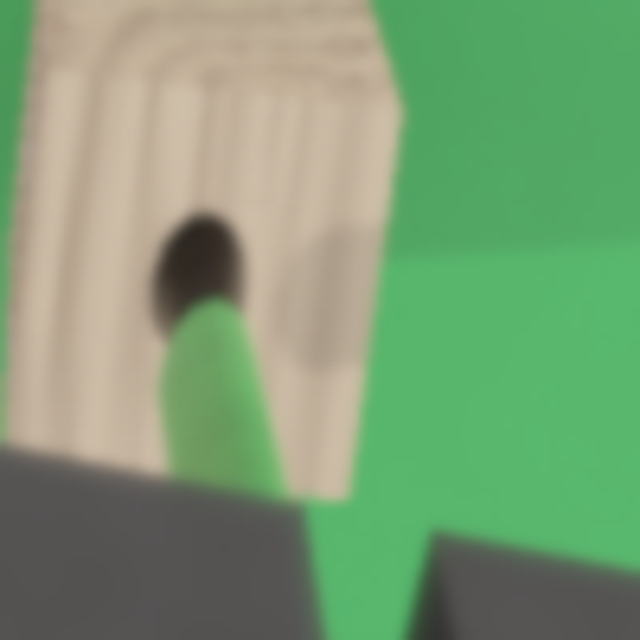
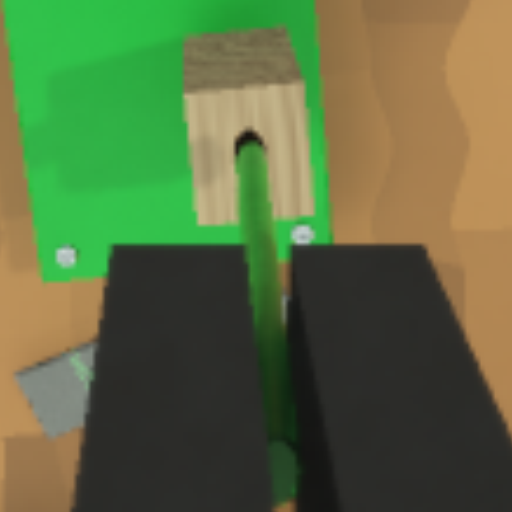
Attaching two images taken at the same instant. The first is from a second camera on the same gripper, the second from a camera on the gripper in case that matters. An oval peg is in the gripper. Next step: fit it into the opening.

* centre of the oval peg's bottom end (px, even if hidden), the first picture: (204, 373)
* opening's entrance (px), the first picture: (198, 289)
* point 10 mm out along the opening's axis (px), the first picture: (205, 357)
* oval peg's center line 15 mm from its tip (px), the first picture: (224, 475)
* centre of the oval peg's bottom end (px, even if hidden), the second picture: (251, 166)
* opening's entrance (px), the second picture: (250, 155)
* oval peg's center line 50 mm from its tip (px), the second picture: (266, 341)
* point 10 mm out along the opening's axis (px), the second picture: (253, 177)
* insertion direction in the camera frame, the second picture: [0.00, -0.27, 0.96]
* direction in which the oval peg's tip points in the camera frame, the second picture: [0.01, -0.32, 0.95]
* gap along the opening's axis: 8.8 mm
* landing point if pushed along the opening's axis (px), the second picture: (248, 147)
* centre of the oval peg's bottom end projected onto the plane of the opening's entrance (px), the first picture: (198, 313)
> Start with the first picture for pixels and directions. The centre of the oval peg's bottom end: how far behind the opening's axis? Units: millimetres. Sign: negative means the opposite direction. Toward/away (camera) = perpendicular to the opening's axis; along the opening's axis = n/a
1.3
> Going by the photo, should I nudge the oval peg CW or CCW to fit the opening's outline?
Nudge it 6° CCW.
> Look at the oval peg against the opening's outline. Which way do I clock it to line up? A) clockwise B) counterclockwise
B
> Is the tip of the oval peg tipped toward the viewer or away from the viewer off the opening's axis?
away
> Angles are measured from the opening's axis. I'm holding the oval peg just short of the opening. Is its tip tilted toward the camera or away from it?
Away from the camera.
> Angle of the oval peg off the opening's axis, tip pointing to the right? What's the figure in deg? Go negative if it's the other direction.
-2
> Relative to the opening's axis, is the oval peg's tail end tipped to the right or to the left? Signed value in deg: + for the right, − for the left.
2
